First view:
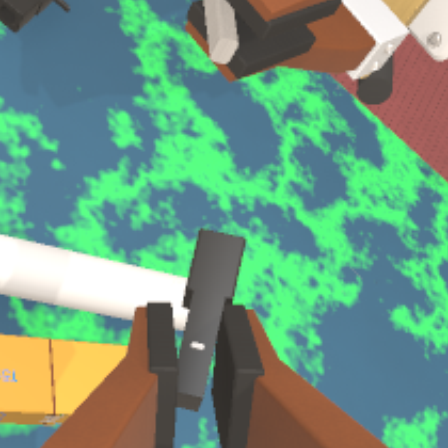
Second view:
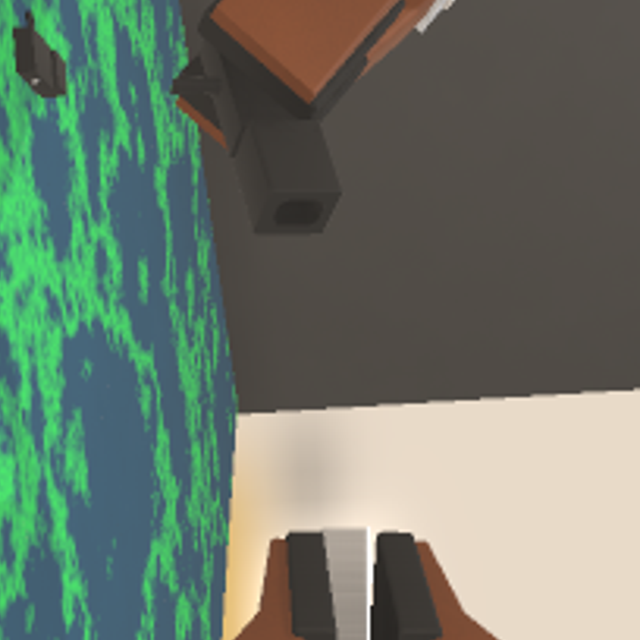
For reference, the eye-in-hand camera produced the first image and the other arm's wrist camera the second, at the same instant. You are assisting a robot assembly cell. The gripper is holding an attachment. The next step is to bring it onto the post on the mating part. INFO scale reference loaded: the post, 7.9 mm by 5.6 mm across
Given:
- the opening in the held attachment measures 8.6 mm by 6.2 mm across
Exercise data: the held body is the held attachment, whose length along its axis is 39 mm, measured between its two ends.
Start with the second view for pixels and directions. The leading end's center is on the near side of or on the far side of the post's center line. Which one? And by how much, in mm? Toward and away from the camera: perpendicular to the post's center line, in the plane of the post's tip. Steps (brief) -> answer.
The second view: leading end at (298, 213), post at (344, 531)
The first view: leading end at (220, 244), post at (224, 51)
Let g be the gap along the axis, d the offset away from the second view's camera, and s the offset to the right in the second view
s ≈ -7.8 mm
In the second view it looks 53.5 mm out along the axis: 0.98 g - 0.2 d = 53.5
In the first view it looks -6.5 mm across the axis (right is positive): -0.82 d + 0.57 s = -6.5
Solving: g = 55.1 mm, d = 2.5 mm
=> Far side, 2.5 mm
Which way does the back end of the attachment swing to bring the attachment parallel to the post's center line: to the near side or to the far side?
Near side
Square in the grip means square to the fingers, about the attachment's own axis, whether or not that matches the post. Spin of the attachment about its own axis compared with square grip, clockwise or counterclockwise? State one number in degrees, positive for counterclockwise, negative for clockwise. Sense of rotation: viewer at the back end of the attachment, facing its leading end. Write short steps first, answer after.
Across its leading end, its midline runs from (261, 213) to (333, 213)
Square in the fingers, that would run from (261, 214) to (334, 212)
So it's rolled about 1° counterclockwise
=> 1
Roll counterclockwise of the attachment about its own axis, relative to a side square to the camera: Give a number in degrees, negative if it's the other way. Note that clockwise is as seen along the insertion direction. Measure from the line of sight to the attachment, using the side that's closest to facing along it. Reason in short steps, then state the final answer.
Across its leading end, its midline runs from (261, 213) to (333, 213)
Square to the camera, that would run from (260, 227) to (335, 199)
So it's rolled about 30° counterclockwise
=> 30
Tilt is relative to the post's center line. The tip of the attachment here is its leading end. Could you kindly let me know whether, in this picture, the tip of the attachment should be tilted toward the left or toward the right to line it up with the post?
The tip should be tilted toward the left.
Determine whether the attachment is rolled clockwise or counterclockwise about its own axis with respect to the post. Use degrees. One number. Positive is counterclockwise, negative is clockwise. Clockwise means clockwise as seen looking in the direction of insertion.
18
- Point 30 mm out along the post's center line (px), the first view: (235, 142)
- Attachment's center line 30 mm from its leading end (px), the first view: (192, 364)
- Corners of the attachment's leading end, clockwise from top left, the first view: (199, 227), (247, 237), (239, 260), (194, 250)
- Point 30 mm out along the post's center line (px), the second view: (344, 350)
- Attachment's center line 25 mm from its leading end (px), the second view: (262, 99)
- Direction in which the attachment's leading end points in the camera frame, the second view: [0.24, 0.92, -0.33]
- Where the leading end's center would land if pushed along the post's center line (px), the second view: (296, 534)
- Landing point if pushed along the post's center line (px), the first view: (201, 70)
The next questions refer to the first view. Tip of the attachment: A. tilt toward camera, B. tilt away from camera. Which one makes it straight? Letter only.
B
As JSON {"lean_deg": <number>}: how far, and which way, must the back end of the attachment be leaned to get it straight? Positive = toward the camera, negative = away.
{"lean_deg": 7}
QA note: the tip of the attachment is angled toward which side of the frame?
Right
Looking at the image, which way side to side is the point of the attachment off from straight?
Right
